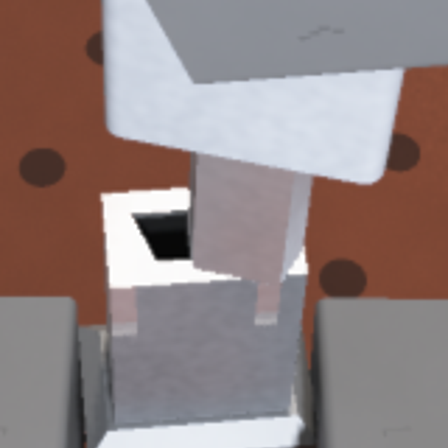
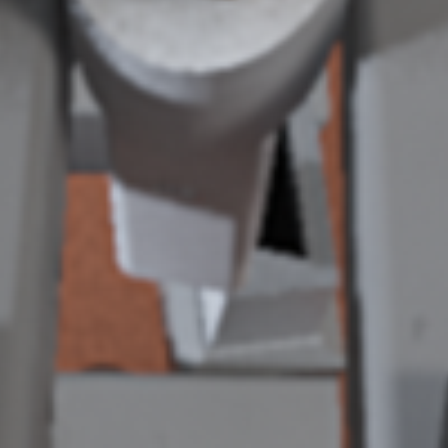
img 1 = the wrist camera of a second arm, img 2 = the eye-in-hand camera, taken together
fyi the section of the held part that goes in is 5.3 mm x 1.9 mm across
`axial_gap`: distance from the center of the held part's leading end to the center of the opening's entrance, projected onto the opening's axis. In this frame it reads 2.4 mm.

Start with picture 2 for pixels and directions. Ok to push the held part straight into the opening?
Not yet. Swing the held part's tail end 3° to the right, pivoting on its leading end. Roll it 18° anticlockwise, as seen from its tail end. Shift the held part 3 mm to the right and 2 mm toward the top of the picture. Then slide it straight in.
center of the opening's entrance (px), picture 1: (203, 233)
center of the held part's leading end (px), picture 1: (240, 260)
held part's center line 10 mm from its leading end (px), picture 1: (251, 130)
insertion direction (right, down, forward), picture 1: [-0.03, 0.58, 0.81]
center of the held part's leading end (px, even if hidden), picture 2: (204, 216)
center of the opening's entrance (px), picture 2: (269, 193)
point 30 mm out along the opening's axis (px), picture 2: (331, 5)
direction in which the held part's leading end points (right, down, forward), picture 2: [-0.03, 0.41, 0.91]
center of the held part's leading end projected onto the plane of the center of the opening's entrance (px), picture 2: (201, 228)
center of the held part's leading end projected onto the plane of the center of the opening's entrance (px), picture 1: (238, 290)
